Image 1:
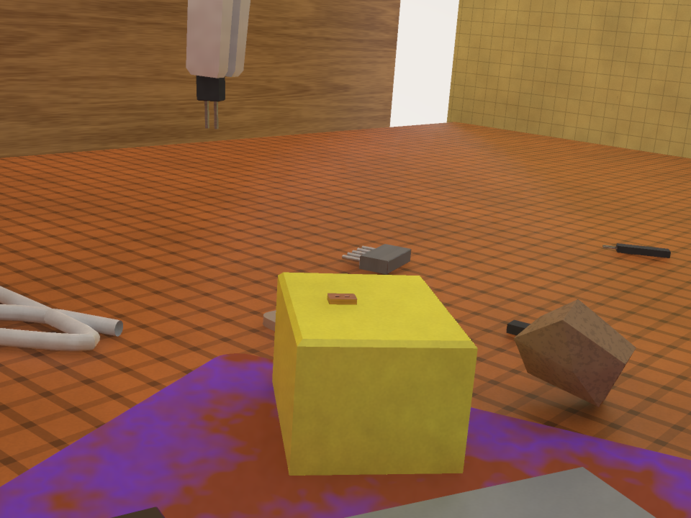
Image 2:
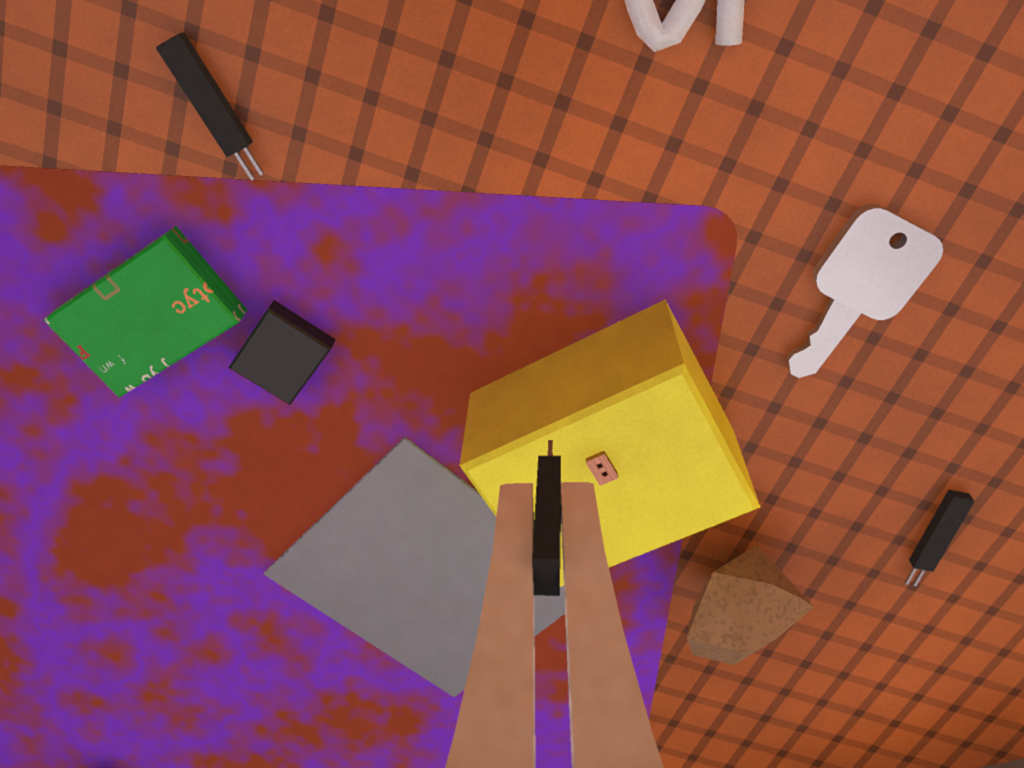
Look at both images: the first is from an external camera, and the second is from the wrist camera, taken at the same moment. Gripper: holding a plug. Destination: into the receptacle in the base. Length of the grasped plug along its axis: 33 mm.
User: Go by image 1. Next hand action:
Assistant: Swing the plug's back end 3 degrees right, pivoting on its leading end. Twist it 27 degrees counterclockwise, as seen from its back end. Shift the plug 35 mm right and 2 mm towards the camera. Then push it straight in.
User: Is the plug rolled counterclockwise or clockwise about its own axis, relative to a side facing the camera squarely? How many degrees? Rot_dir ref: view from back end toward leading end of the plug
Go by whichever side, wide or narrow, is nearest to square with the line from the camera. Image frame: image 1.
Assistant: Can't tell exactly from this view: somewhere between 58 degrees clockwise and 23 degrees clockwise. A closer look or another angle would help.
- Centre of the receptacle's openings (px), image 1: (342, 296)
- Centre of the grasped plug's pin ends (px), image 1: (211, 128)
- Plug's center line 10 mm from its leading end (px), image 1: (210, 87)
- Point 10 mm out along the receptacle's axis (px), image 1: (344, 259)
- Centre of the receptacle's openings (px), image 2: (602, 470)
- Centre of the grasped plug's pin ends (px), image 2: (550, 448)
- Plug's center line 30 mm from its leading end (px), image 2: (546, 564)
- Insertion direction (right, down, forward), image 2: [0.03, -0.49, 0.87]
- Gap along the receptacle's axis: 42 mm
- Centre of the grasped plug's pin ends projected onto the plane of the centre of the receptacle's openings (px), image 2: (549, 336)
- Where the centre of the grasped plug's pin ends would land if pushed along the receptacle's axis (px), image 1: (206, 286)
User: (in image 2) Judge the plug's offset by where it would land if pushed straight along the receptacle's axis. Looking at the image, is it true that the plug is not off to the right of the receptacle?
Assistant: Yes
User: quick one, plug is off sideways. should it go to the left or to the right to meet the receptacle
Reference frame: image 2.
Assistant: to the right
